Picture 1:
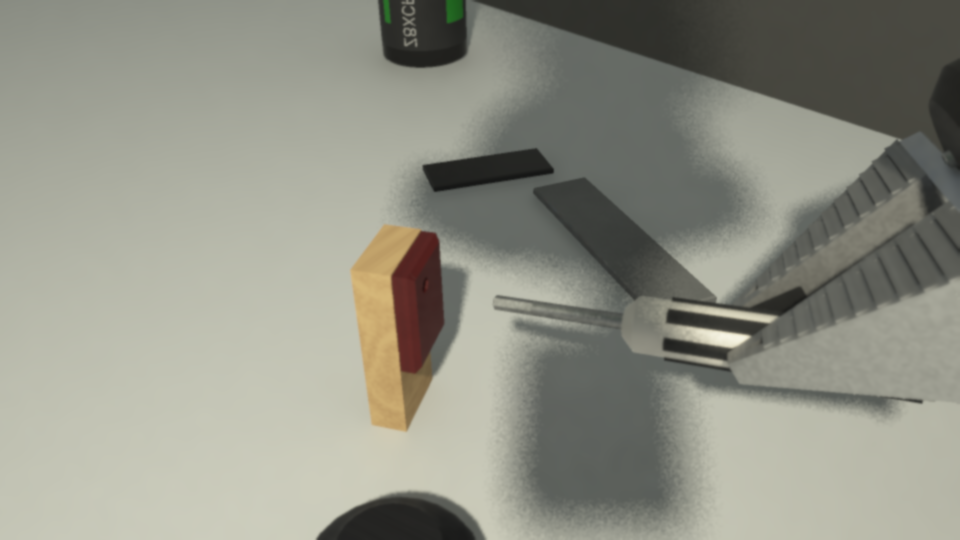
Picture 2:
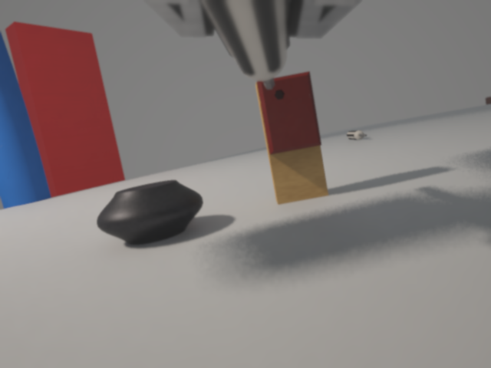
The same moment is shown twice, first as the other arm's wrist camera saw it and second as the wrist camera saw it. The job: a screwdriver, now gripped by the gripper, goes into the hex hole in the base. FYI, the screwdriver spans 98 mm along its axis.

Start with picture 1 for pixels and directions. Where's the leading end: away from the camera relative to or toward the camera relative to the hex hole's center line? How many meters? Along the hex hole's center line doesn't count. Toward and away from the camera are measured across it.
0.0052 m toward

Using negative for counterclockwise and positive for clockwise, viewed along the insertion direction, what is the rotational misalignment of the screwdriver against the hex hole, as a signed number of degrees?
+11°

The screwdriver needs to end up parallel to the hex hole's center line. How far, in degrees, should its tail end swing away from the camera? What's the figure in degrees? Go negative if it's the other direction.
8

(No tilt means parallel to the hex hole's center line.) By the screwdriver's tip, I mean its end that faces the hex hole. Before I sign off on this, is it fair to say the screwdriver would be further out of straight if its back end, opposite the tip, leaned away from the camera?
No

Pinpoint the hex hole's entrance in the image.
[425, 285]

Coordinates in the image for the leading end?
[495, 302]

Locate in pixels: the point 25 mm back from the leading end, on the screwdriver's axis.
[594, 317]

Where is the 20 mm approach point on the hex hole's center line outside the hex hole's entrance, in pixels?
[500, 296]

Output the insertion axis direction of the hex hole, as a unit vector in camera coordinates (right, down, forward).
[-0.96, -0.14, 0.24]

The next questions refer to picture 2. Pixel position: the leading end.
[269, 84]

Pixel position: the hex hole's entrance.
[279, 94]

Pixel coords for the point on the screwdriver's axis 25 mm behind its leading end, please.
[264, 65]

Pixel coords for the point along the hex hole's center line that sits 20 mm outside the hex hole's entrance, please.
[284, 87]

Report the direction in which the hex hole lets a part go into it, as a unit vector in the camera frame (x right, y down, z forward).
[0.00, -0.11, 0.99]

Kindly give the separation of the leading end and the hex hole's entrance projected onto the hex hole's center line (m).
0.0200

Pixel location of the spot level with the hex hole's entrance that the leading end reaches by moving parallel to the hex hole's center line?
[266, 92]

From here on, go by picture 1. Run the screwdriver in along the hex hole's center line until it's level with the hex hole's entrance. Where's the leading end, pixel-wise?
[418, 290]

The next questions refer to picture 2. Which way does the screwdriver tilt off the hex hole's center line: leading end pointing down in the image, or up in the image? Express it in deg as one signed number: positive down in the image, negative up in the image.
4

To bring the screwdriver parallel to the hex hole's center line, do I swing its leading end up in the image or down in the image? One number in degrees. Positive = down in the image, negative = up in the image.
-4
